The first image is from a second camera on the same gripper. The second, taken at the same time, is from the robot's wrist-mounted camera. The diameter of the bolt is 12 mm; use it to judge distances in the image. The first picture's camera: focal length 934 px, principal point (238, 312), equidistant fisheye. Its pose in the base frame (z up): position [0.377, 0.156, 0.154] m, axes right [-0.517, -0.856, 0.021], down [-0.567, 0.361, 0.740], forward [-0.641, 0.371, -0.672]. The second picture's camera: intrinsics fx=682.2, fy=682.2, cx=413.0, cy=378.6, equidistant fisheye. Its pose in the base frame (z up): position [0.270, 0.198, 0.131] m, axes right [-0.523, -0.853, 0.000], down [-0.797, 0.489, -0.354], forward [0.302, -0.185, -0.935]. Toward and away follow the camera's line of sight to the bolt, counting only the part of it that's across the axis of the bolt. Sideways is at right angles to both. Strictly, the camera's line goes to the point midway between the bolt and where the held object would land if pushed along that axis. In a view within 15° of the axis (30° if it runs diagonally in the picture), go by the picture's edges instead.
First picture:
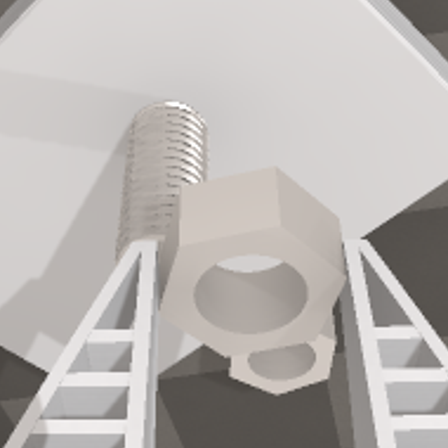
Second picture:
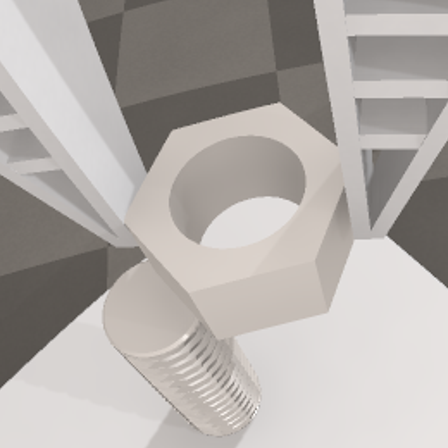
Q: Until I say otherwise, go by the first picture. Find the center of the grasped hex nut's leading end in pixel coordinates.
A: (248, 234)
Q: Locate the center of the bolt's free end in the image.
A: (161, 271)
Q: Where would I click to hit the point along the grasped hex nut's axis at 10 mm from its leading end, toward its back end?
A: (250, 295)
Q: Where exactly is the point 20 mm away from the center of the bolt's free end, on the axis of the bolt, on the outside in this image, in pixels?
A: (154, 400)
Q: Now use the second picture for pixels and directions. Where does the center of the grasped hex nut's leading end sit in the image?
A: (257, 247)
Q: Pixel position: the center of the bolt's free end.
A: (151, 304)
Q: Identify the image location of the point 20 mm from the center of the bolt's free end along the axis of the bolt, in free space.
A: (70, 191)
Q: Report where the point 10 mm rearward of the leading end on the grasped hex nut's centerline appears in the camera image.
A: (236, 190)
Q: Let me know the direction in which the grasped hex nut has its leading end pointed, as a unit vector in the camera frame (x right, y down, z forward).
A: [0.00, 0.35, 0.94]
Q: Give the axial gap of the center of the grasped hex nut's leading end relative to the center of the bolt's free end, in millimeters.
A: 0 mm
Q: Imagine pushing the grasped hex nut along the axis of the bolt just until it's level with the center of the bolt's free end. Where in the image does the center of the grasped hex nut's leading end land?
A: (258, 247)
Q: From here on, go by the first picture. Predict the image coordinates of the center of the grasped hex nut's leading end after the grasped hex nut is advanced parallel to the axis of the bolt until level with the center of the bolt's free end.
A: (248, 233)
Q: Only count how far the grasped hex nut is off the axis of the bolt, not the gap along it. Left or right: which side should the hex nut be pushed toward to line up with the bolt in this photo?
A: left
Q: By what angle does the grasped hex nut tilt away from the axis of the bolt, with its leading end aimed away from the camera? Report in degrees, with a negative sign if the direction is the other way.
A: 0
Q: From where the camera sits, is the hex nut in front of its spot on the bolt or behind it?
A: in front
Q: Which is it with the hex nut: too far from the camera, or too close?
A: Too close to the camera, 7 mm.
